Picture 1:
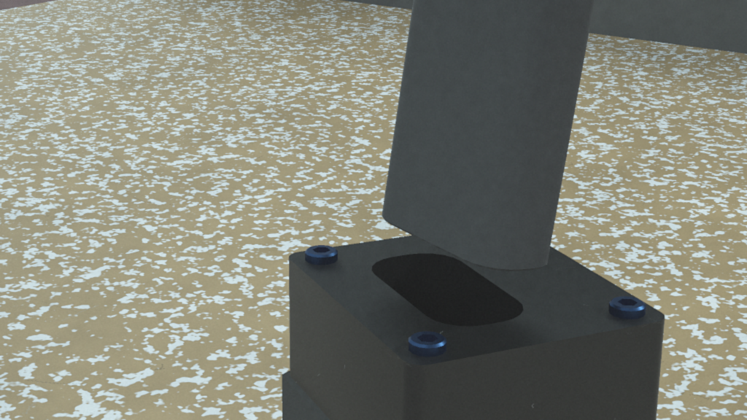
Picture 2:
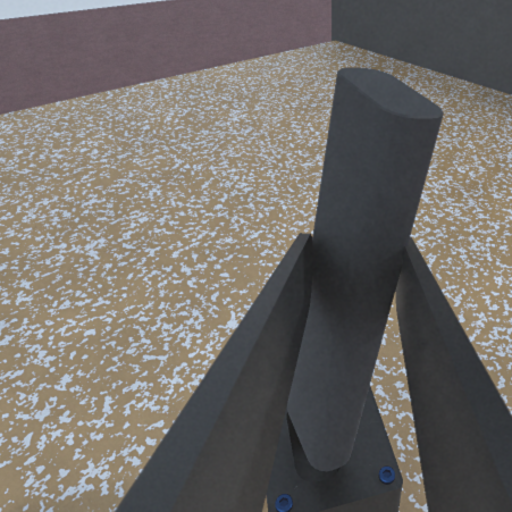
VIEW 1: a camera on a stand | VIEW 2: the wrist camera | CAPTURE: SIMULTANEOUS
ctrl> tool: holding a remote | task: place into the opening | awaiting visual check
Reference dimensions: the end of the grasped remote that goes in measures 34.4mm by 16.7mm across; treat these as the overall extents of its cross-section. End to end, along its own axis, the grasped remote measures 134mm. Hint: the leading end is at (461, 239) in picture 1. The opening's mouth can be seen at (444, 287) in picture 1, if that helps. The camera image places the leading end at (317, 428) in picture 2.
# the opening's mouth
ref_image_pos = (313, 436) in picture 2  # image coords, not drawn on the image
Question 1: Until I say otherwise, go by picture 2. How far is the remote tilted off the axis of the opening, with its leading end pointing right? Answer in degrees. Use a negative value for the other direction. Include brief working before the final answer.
Leading end at (317, 428)
50 mm back along its center line: (337, 335)
If it were straight, that would be at (315, 338)
The difference has a component of 21.6 px right
At about 3.05 px/mm, that's 21.6 / 3.05 = 7.1 mm
Its back end leans asin(7.1 / 50) = 8° that way, so its leading end points left
=> -8
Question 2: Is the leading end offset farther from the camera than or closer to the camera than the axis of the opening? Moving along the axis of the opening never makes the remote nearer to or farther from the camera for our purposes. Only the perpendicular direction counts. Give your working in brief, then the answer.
Picture 2: leading end at (317, 428), opening at (313, 436)
Picture 1: leading end at (461, 239), opening at (444, 287)
Let g be the gap along the axis, d the offset away from picture 2's camera, and s the offset to the right in picture 2
s ≈ 1.9 mm
In picture 2 it looks 2.6 mm out along the axis: 0.53 g + 0.85 d - 0.01 s = 2.6
In picture 1 it looks 8.4 mm out along the axis: 0.93 g + 0.35 d + 0.12 s = 8.4
Solving: g = 10.0 mm, d = -3.1 mm
=> Closer
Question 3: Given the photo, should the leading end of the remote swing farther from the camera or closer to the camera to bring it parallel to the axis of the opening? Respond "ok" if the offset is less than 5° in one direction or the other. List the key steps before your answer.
If it were straight, the remote would be seen about 33° from end-on
It's seen about 35° from end-on
Its back end leans 35 - 33 = 2° farther from the camera, so its leading end points closer to the camera
=> ok
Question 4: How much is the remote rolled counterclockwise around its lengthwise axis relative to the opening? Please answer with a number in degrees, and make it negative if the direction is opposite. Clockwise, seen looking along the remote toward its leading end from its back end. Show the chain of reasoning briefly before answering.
Across its leading end, its midline runs from (298, 435) to (336, 422)
Matched to the opening, that would run from (297, 432) to (337, 425)
So it's rolled about 11° counterclockwise
=> 11
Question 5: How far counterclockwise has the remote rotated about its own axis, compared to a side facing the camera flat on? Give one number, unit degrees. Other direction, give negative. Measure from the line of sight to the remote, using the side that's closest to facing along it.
33
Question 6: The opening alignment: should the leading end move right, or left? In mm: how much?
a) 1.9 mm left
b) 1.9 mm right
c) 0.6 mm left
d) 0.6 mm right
a
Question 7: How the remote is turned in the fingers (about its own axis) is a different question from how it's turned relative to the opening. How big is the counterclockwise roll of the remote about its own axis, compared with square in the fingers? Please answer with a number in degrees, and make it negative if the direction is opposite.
28
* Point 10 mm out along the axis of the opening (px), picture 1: (446, 234)
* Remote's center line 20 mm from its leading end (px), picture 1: (480, 129)
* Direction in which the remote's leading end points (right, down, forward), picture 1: [-0.14, 0.96, 0.25]
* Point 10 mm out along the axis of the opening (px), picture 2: (312, 421)
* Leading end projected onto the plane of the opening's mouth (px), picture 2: (318, 443)
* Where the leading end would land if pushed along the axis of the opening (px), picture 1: (460, 292)
